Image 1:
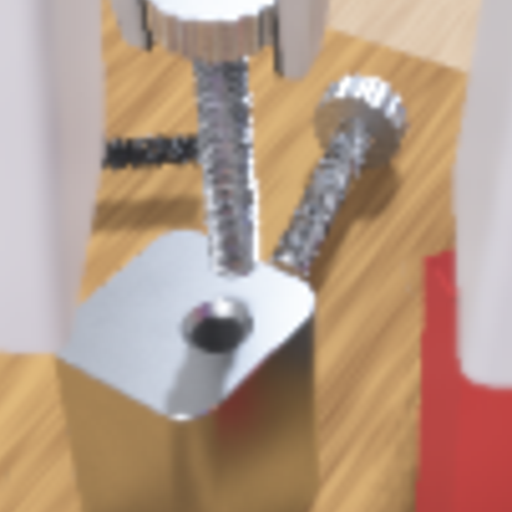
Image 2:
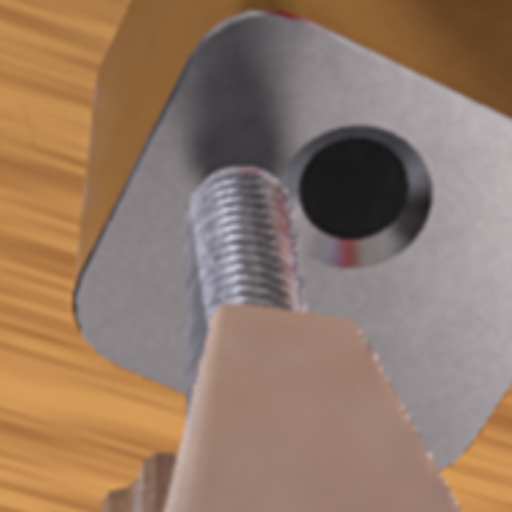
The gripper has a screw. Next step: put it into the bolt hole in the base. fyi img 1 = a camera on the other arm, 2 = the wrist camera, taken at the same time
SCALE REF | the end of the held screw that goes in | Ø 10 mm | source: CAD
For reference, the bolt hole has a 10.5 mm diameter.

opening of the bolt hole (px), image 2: [355, 198]
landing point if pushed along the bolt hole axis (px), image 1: [236, 289]
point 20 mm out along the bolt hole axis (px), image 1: [210, 249]
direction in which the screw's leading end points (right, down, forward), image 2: [0.00, -0.58, 0.82]
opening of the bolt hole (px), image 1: [217, 326]
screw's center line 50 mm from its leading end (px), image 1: [219, 51]
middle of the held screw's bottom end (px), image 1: [234, 262]
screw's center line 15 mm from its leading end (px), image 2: [244, 292]
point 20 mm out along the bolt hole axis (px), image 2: [371, 298]
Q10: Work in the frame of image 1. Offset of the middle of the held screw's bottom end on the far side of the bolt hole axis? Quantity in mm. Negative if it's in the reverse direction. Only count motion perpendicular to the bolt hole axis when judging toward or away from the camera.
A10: 10.1
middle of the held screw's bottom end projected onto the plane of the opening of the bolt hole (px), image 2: [238, 182]
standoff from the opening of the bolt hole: 7.0 mm
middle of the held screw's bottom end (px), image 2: [240, 215]
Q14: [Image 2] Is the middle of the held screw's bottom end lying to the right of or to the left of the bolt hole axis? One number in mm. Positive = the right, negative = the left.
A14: -10.6
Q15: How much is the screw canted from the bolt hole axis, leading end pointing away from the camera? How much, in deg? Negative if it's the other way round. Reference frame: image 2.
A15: 0
